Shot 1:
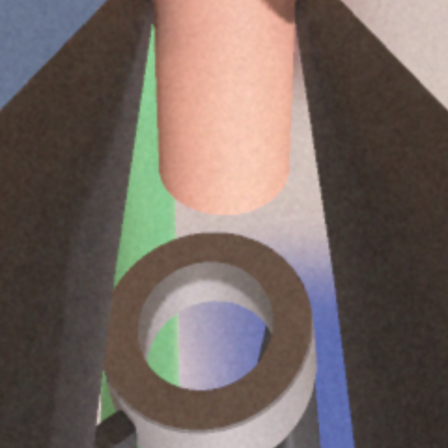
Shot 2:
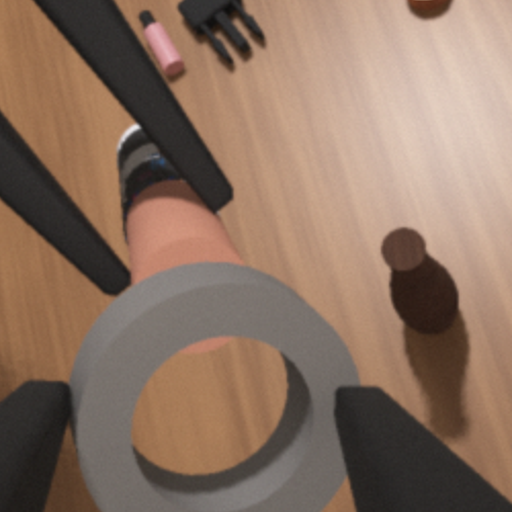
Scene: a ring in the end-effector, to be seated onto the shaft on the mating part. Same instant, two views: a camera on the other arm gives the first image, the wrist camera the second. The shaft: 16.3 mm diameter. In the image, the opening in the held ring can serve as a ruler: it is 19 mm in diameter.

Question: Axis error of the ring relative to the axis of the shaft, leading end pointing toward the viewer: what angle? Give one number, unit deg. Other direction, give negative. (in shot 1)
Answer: 5
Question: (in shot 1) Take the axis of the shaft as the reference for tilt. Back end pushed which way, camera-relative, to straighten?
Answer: Toward the camera.
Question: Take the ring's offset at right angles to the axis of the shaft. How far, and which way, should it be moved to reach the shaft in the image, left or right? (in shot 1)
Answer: 2.5 mm right
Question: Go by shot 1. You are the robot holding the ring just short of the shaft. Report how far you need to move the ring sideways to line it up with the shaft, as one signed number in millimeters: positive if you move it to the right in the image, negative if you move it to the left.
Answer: +2.5 mm
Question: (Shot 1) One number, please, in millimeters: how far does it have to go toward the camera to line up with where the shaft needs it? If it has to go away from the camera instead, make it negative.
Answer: +1.2 mm
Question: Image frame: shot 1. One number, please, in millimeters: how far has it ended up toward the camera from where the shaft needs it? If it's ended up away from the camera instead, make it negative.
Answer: -1.2 mm
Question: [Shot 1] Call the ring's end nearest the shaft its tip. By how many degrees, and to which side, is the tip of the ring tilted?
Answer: 6° to the left
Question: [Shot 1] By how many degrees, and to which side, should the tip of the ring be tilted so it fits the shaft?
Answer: 6° to the right
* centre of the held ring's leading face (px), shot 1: [205, 322]
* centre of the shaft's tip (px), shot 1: [224, 164]
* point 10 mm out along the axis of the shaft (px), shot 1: [224, 223]
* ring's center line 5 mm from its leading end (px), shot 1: [209, 343]
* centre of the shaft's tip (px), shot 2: [193, 296]
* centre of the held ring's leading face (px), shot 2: [204, 393]
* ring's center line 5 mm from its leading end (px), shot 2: [214, 410]
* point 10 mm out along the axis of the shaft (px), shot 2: [199, 317]
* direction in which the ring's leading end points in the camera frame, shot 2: [-0.22, -0.19, 0.96]
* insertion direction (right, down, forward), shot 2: [-0.09, -0.19, 0.98]
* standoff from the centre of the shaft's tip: 30.0 mm
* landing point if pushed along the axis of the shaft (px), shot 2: [184, 314]
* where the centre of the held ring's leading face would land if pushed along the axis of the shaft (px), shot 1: [203, 157]
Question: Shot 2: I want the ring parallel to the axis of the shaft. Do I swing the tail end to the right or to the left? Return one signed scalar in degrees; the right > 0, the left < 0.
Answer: -7
